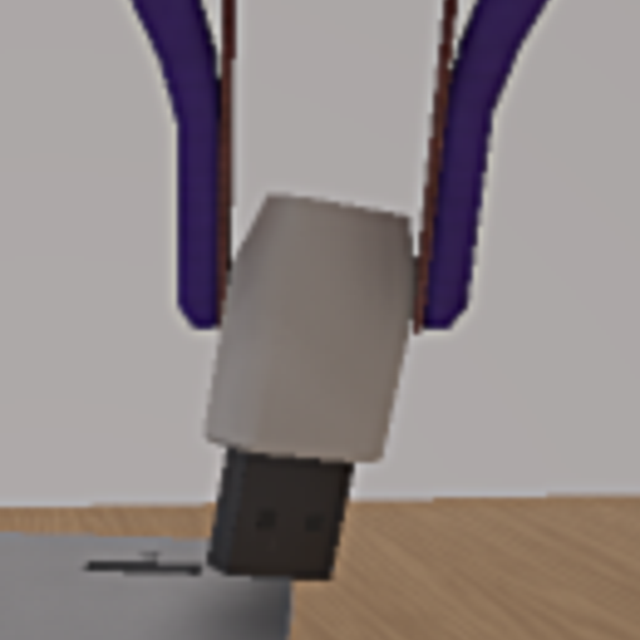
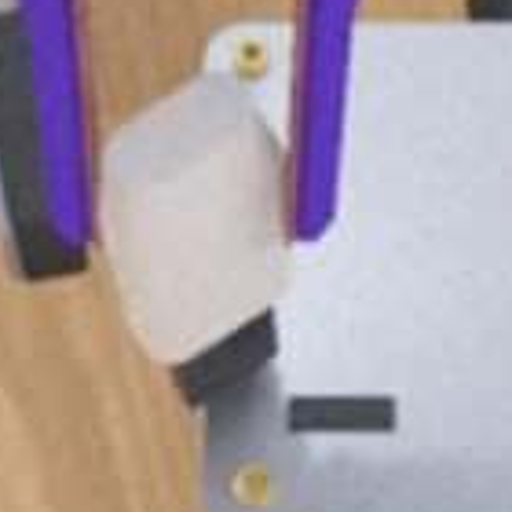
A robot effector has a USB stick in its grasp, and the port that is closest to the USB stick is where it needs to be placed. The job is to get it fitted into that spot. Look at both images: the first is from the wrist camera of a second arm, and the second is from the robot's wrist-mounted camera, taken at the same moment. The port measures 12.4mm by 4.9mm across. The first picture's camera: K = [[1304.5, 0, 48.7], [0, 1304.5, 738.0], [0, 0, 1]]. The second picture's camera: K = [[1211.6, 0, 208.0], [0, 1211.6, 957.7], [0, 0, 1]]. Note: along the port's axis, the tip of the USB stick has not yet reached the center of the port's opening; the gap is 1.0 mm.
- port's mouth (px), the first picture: (143, 567)
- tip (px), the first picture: (268, 573)
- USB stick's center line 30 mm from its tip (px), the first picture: (329, 252)
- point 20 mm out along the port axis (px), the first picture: (146, 369)
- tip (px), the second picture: (226, 369)
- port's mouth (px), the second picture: (341, 414)
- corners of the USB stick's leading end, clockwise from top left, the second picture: (171, 383), (260, 325), (281, 355), (191, 413)
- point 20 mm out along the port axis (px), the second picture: (363, 286)
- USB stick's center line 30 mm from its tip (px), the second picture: (185, 166)
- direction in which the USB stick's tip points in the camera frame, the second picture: [0.13, 0.12, 0.98]
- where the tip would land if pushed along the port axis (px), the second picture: (226, 375)
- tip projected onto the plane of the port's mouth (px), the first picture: (267, 583)
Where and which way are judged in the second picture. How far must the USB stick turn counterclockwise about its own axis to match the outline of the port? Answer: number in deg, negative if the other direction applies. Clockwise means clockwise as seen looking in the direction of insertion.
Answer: -31
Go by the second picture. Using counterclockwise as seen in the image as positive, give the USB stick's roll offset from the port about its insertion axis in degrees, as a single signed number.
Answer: 31
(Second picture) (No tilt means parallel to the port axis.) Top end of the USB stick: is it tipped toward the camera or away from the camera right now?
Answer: toward
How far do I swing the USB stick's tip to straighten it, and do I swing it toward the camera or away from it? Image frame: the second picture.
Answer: 4°, toward the camera
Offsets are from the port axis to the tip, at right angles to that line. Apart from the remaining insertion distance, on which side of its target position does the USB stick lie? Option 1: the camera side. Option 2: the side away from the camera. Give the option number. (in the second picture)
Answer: 2
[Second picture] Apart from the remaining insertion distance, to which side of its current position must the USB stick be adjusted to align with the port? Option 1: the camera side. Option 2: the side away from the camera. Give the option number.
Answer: 1
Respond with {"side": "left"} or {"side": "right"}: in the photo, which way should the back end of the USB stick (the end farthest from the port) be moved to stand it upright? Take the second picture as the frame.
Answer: {"side": "right"}
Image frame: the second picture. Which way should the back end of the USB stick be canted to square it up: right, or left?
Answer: It should be canted right.
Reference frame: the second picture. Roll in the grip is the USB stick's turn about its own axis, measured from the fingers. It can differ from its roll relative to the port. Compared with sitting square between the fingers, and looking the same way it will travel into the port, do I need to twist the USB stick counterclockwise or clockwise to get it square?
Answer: clockwise
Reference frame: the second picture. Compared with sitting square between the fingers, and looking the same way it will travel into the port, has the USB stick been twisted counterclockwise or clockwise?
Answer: counterclockwise
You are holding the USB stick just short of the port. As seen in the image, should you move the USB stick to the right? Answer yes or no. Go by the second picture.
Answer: Yes
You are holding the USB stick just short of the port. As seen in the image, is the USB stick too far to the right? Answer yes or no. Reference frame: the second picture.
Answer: No
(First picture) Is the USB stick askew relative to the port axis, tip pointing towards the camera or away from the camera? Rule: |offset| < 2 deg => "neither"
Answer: towards
